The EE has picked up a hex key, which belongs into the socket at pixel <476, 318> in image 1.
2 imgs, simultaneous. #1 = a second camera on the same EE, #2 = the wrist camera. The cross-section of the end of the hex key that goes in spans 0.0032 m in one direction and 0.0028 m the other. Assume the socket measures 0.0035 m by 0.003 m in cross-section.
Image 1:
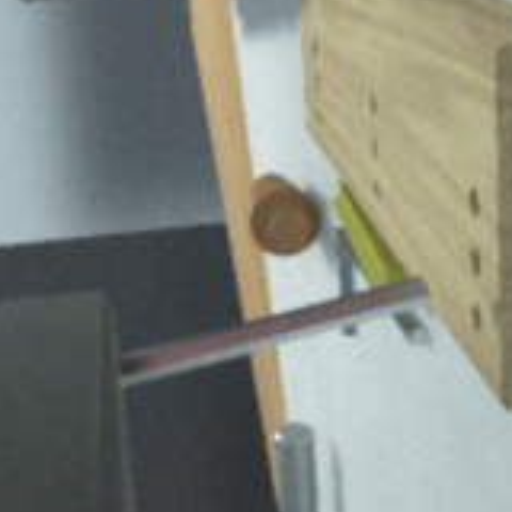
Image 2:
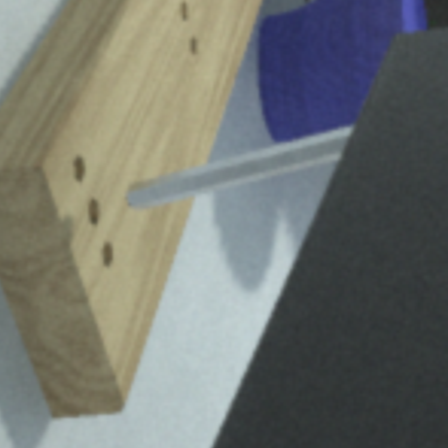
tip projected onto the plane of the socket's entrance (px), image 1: (478, 284)
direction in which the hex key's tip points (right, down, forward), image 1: [0.96, -0.27, -0.10]
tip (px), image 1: (426, 289)
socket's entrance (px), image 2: (79, 168)
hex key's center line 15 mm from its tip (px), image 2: (254, 166)
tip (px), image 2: (131, 197)
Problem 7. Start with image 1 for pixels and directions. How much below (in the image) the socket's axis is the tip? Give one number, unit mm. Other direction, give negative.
-3.5
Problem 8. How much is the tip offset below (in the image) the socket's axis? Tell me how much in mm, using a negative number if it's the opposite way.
-3.5
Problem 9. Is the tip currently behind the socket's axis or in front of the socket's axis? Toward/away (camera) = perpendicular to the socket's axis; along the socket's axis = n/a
in front
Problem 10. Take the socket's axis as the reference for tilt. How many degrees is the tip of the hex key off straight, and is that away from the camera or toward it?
5°, toward the camera
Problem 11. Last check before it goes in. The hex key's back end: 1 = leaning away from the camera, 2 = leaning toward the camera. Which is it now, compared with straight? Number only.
1
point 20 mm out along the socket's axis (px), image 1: (284, 337)
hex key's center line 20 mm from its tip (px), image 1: (237, 340)
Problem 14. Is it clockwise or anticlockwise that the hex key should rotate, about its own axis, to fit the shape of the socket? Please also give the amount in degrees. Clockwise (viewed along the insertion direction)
Hard to tell from this view: somewhere between 13° clockwise and 16° anticlockwise. A closer look or another angle would help.
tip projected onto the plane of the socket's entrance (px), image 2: (86, 202)
